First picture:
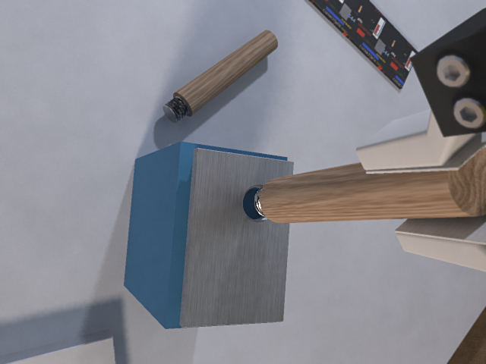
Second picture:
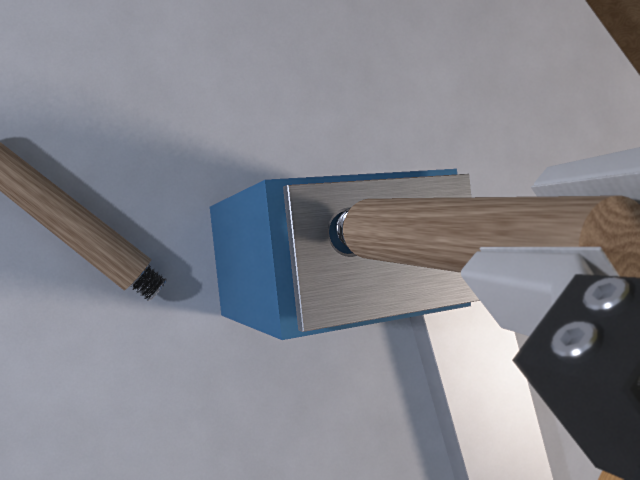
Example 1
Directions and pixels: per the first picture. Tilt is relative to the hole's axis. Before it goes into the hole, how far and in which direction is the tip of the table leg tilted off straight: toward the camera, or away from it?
5° away from the camera
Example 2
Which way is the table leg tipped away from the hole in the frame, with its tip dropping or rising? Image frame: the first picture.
dropping
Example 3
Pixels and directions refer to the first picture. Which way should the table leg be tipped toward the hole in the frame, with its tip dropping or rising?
rising
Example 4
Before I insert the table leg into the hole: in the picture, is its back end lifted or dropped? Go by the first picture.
Lifted
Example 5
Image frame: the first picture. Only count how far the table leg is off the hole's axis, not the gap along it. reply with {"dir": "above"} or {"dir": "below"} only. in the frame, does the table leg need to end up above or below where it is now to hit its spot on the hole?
{"dir": "below"}
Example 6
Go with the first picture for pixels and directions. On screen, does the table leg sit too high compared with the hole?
Yes
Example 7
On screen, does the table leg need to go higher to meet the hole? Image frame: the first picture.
No
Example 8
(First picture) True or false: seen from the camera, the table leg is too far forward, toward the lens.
False
